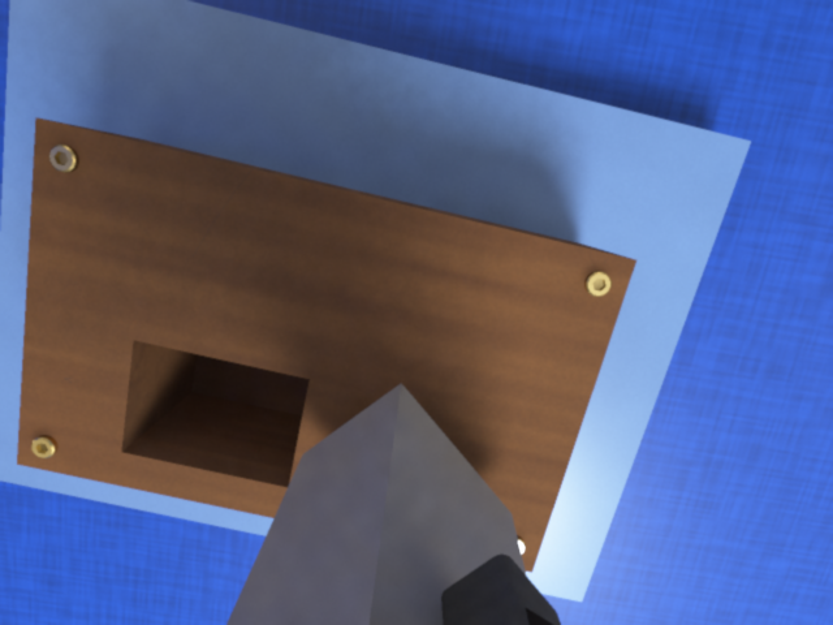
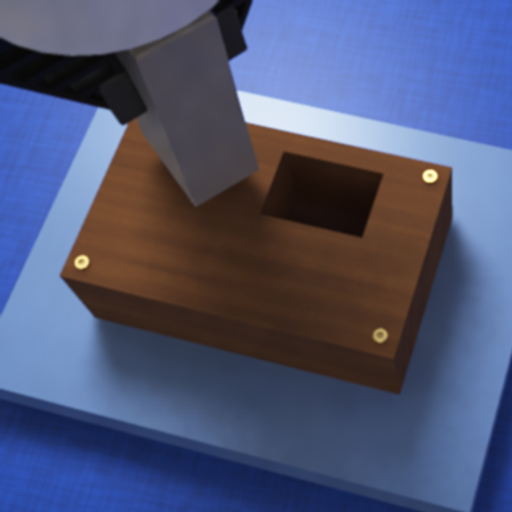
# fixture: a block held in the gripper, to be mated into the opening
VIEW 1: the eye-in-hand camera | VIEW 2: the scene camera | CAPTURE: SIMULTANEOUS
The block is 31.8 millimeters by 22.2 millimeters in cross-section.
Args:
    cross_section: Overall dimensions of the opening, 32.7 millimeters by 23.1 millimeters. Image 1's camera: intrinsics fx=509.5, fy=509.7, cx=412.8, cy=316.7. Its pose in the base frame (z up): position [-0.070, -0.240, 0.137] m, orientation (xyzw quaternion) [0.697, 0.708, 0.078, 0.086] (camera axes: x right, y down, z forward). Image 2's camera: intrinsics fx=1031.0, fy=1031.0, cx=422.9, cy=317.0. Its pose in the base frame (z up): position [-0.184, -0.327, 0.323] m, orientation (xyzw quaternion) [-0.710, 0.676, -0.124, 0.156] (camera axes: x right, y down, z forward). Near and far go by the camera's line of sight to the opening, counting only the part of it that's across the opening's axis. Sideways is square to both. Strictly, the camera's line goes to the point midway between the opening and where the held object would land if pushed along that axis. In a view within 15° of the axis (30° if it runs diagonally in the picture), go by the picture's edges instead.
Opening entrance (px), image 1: (213, 416)
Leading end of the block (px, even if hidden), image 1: (408, 481)
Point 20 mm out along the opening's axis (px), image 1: (161, 472)
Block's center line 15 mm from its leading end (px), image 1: (404, 539)
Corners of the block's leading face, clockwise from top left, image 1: (309, 452), (400, 387), (505, 510), (415, 566)
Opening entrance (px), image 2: (322, 193)
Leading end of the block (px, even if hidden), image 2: (201, 153)
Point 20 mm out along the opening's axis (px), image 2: (313, 159)
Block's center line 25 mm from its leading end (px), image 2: (182, 103)
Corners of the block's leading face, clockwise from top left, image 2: (147, 137), (205, 104), (256, 170), (197, 205)
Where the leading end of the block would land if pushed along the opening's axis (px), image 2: (206, 165)
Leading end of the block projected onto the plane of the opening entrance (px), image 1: (409, 462)
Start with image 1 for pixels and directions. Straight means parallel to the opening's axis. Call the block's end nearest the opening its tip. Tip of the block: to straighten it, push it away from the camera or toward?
Away
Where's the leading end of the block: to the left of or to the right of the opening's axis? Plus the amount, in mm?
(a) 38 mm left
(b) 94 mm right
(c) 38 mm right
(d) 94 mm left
c
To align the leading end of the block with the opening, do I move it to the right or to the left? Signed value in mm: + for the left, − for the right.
38
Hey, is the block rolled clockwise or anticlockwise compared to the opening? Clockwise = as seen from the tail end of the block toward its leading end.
Clockwise
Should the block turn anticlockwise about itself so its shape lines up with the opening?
Yes
